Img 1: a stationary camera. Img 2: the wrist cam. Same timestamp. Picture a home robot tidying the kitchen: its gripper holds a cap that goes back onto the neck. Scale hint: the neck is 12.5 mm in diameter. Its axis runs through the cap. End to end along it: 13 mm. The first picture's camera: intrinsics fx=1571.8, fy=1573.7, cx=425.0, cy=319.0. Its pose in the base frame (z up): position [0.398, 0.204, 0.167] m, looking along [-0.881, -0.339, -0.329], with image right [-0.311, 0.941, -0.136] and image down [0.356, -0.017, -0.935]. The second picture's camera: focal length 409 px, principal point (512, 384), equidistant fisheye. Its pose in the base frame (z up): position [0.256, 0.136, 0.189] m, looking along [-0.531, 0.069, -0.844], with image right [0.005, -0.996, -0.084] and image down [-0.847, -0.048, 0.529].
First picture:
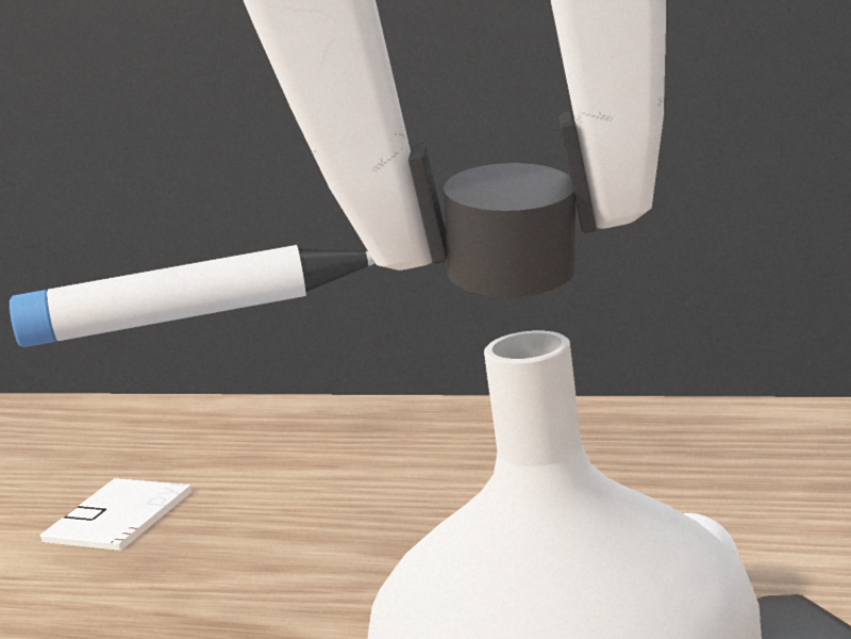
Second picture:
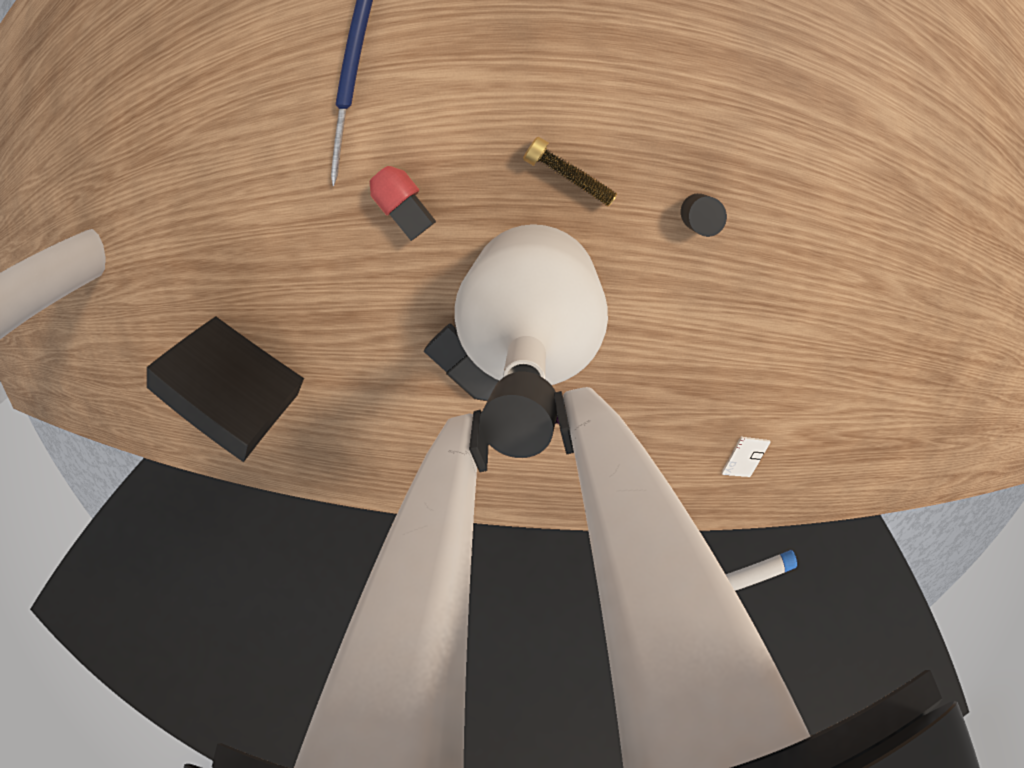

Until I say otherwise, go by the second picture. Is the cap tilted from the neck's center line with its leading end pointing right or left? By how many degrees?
7 degrees right
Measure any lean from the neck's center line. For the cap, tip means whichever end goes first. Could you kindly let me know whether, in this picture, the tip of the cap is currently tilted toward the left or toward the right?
The tip is tilted toward the right.
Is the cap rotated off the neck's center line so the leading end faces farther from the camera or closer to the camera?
farther
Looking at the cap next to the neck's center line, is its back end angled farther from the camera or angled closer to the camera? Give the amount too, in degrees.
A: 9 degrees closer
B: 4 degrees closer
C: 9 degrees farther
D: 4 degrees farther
B
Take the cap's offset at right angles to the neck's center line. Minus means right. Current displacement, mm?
-1.1 mm
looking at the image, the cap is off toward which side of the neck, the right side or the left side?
the right side
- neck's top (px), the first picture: (526, 345)
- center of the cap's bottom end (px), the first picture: (511, 271)
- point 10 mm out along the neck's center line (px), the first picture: (518, 280)
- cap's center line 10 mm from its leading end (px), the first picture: (509, 206)
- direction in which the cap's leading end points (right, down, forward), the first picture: [0.04, 0.90, 0.44]
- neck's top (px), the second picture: (523, 379)
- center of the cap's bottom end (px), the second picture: (525, 401)
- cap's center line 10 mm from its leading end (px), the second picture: (518, 421)
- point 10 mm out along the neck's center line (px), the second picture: (521, 398)
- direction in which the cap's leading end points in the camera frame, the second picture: [0.21, -0.45, 0.87]
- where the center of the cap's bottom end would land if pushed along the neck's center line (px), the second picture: (527, 380)
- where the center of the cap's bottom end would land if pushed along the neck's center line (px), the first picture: (520, 345)
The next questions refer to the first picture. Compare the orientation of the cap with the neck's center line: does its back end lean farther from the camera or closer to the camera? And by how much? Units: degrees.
6 degrees closer
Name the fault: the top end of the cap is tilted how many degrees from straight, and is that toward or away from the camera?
6 degrees toward the camera
